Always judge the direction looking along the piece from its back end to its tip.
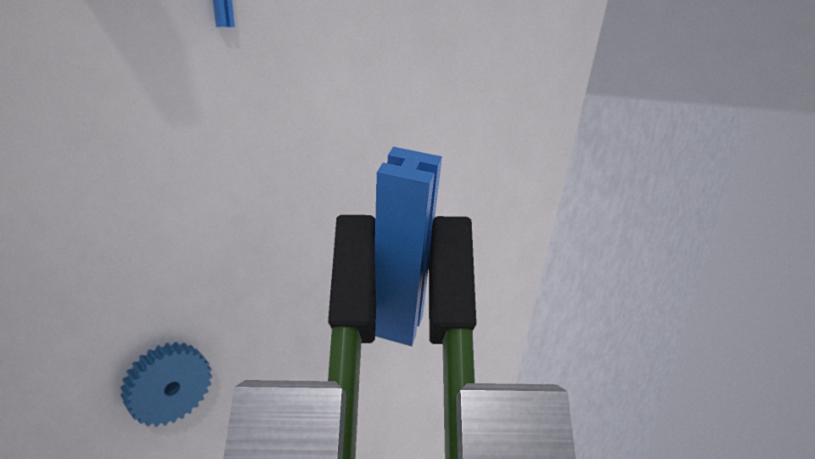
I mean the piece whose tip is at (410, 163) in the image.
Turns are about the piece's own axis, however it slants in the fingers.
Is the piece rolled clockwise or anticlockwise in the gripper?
anticlockwise
